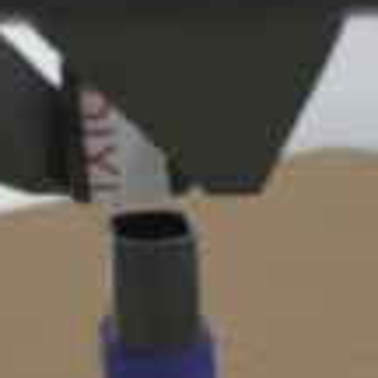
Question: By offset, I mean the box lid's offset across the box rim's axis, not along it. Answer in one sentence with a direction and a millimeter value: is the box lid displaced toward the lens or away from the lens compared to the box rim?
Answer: It is displaced 2.4 mm away from the lens.
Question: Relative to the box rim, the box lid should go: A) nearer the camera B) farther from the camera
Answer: A
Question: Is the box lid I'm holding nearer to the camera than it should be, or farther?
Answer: It's farther than it should be.
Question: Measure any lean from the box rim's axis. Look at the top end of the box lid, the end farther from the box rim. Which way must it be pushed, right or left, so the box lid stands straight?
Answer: Right
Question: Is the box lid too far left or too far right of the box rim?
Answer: left
